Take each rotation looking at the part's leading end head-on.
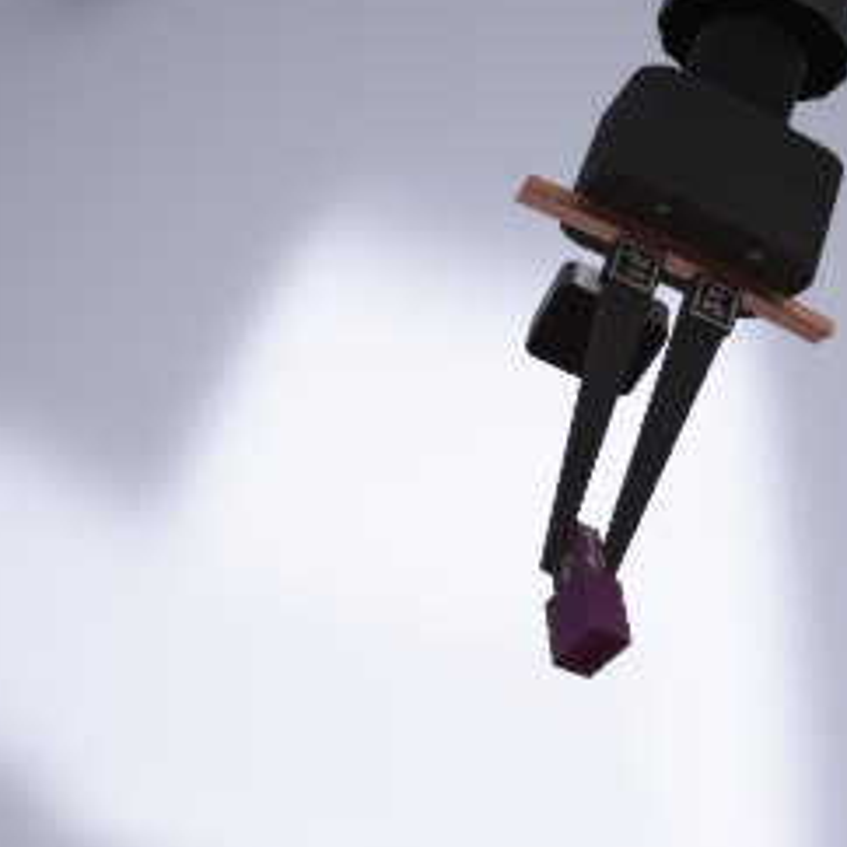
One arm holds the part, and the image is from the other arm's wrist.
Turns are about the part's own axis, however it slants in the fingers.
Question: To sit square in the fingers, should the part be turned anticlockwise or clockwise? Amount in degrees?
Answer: anticlockwise, 11.9°
